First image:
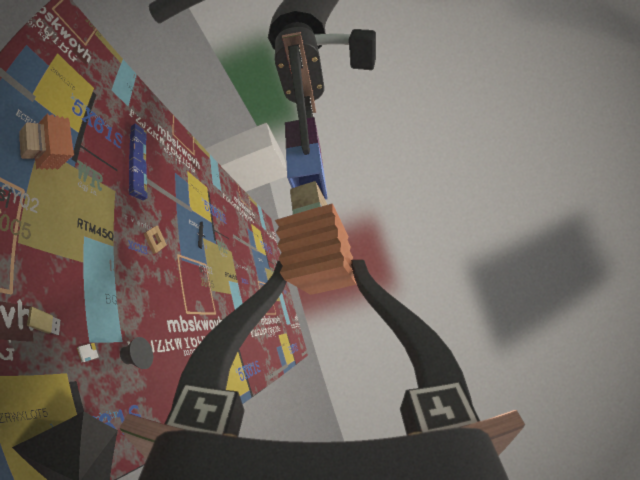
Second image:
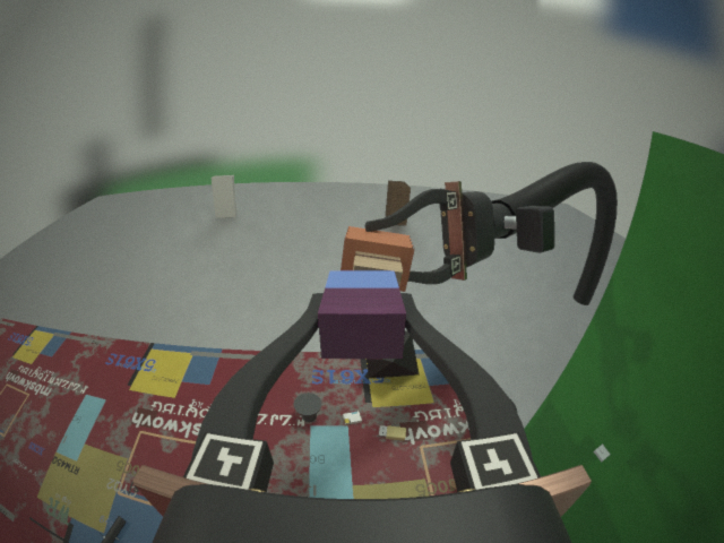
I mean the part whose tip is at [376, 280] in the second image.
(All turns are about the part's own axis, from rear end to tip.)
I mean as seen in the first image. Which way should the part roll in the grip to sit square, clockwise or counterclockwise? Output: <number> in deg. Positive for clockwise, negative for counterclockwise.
15
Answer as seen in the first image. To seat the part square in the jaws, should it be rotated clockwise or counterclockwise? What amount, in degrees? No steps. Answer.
15° clockwise
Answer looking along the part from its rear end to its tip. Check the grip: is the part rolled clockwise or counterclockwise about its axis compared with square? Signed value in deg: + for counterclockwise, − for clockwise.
15
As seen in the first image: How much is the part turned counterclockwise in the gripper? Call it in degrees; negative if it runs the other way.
15
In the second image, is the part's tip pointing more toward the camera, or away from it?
Toward
